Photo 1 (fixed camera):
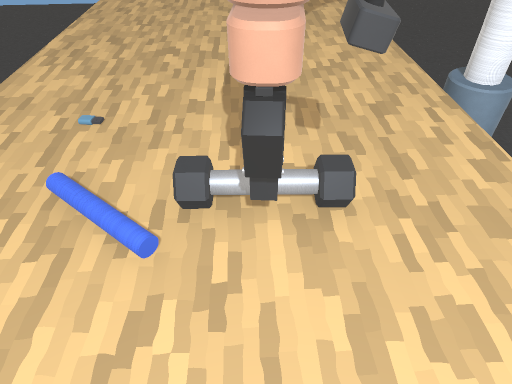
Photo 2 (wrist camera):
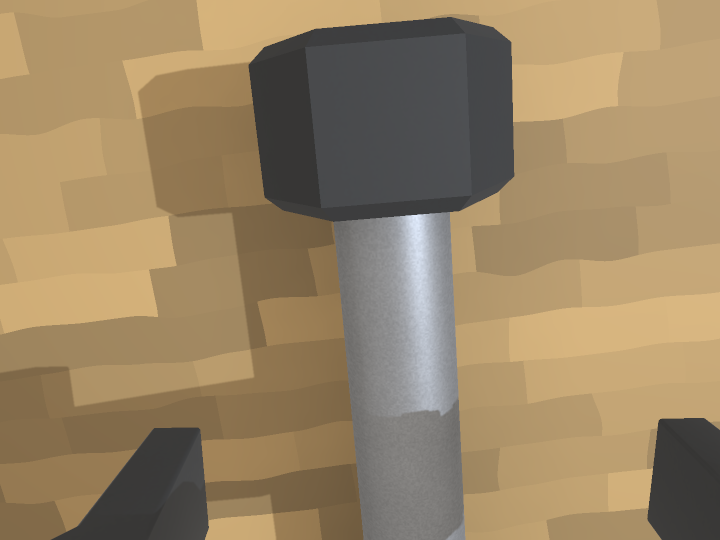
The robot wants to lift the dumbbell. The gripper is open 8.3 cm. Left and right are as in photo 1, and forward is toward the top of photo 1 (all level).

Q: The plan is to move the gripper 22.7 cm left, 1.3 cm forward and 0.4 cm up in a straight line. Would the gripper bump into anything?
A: No.
